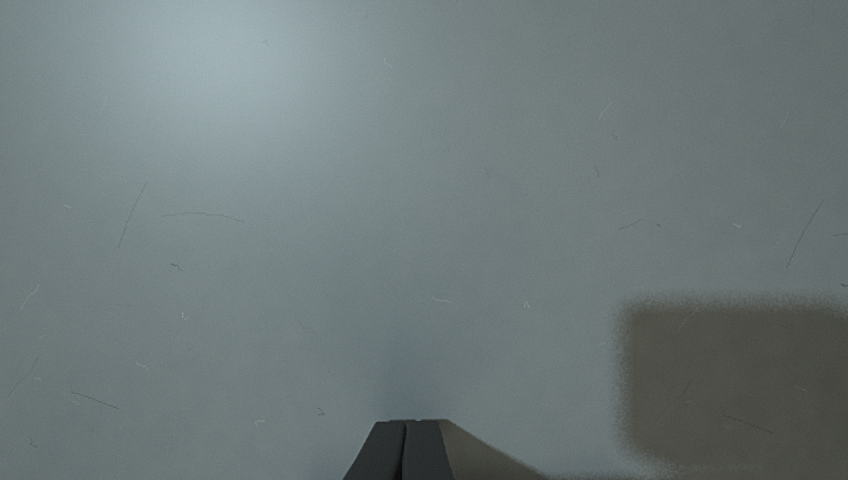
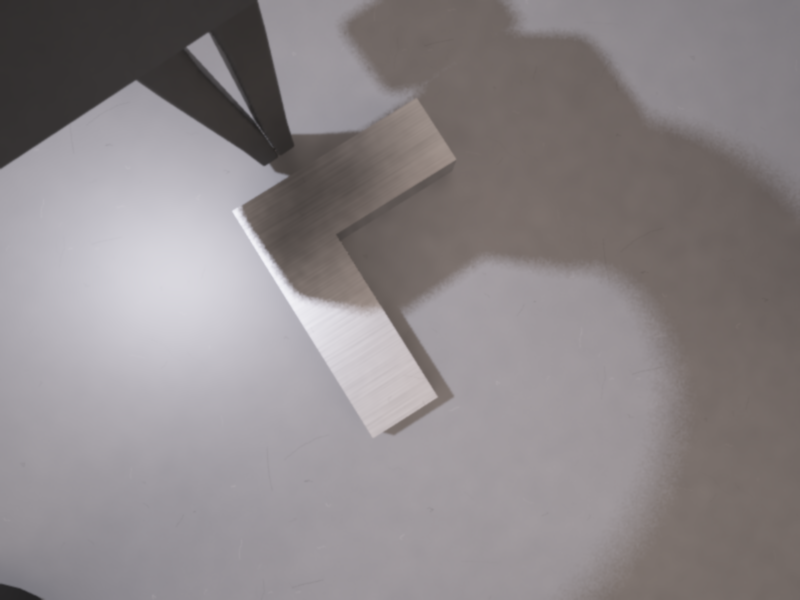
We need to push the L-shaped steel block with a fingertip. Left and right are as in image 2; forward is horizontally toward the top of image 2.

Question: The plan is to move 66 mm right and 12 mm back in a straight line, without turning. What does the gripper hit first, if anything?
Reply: The L-shaped steel block
